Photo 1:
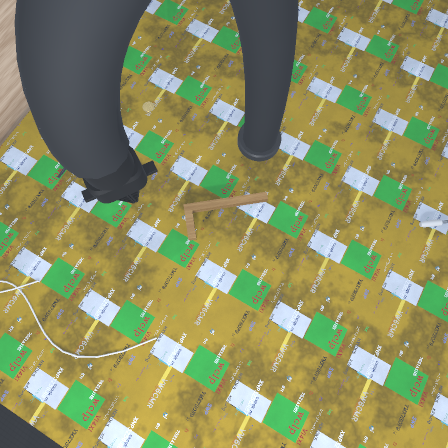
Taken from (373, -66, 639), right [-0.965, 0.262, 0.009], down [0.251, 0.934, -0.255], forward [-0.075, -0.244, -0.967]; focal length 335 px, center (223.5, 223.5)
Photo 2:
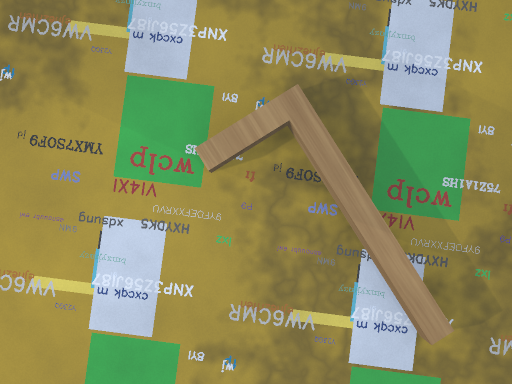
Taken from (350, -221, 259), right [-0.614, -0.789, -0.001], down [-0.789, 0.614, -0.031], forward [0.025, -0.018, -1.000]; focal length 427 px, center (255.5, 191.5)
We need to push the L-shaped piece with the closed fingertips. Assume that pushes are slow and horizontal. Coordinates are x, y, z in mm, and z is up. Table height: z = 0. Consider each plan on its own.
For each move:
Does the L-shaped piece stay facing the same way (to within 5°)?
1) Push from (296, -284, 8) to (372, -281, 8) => Yes.
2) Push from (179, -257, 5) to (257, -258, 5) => Yes.
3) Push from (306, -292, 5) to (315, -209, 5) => No.
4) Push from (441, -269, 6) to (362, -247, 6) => No.
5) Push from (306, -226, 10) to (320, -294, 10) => No.
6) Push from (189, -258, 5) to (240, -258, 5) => Yes.
